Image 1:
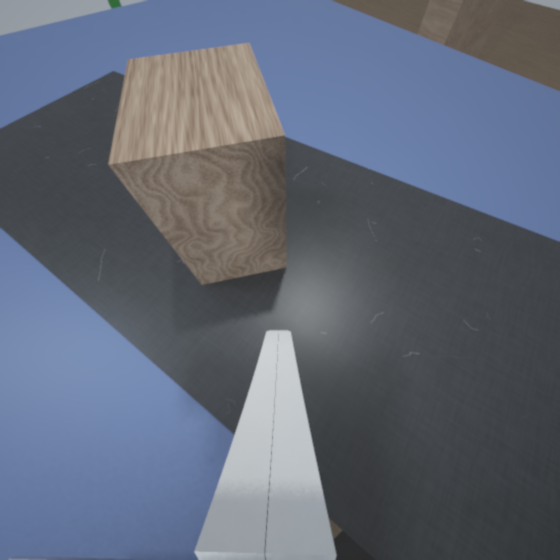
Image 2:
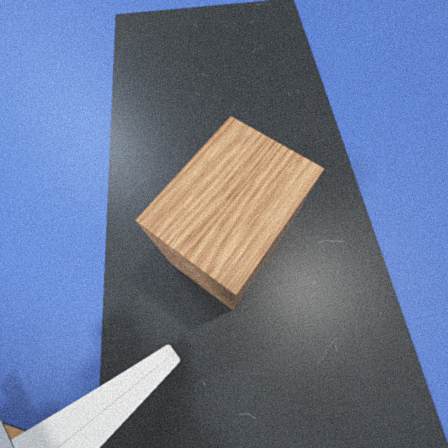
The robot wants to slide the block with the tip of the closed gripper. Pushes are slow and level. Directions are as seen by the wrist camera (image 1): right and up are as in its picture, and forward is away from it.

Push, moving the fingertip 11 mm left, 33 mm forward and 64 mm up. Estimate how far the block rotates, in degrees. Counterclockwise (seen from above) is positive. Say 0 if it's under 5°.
14

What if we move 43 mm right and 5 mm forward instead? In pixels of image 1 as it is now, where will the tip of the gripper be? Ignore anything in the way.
(351, 330)

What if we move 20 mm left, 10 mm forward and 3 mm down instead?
(245, 333)
